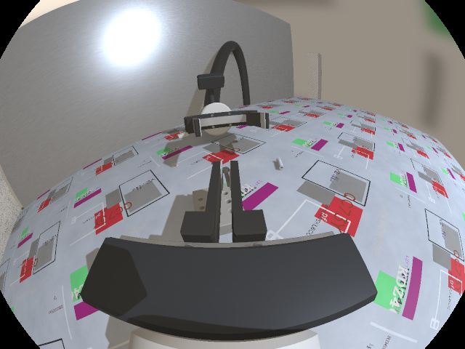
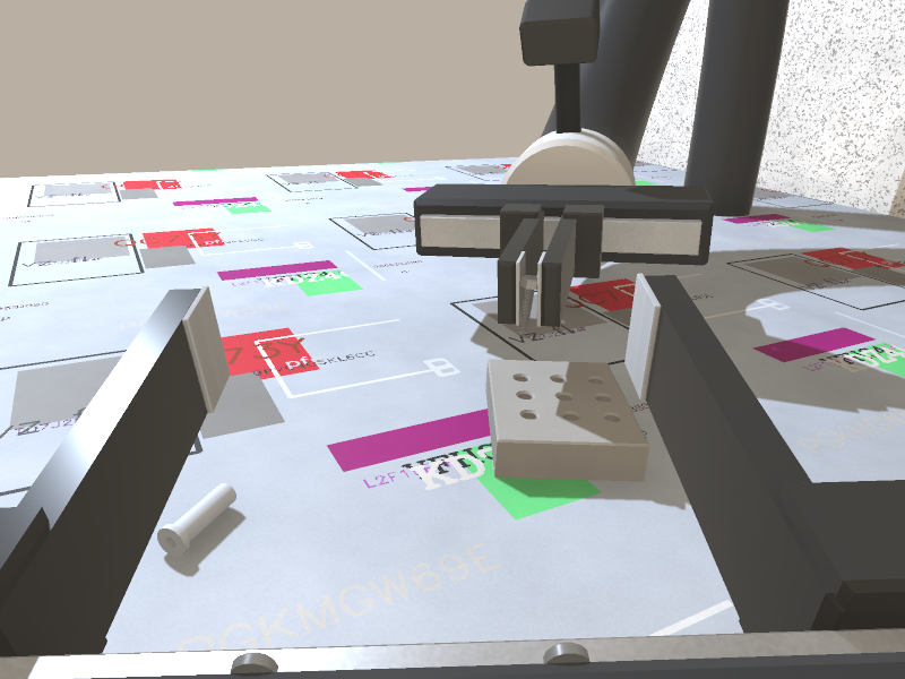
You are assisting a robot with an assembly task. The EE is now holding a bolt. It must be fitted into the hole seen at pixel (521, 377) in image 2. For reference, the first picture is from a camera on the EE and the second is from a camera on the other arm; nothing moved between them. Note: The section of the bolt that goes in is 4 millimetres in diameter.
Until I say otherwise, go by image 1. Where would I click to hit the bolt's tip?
[229, 185]
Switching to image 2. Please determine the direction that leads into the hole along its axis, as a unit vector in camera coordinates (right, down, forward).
[-0.04, 0.92, 0.39]
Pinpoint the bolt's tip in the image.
[522, 331]
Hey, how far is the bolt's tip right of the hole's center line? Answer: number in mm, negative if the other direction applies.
-1.3
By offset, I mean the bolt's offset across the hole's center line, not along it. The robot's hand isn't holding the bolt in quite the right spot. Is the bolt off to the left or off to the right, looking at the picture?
It's off to the left.
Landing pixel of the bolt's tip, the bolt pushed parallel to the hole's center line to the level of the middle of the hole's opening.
[517, 389]
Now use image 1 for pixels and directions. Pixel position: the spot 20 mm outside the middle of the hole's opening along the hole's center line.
[229, 195]
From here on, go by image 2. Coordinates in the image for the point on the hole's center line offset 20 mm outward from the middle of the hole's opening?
[525, 331]
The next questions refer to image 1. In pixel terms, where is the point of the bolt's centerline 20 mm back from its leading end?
[225, 169]
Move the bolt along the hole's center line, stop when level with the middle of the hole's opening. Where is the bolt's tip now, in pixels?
[231, 203]
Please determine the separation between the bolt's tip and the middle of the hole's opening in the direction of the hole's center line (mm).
24.0 mm
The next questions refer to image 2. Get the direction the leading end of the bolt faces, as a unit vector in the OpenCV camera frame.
[-0.12, 0.91, 0.39]
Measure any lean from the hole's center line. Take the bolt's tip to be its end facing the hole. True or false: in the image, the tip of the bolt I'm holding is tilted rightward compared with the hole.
False
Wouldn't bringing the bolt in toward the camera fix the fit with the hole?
No
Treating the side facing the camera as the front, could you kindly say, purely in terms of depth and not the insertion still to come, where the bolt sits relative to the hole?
In front of it
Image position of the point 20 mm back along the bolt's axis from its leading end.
[531, 280]
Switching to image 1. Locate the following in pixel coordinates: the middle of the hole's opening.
[231, 210]
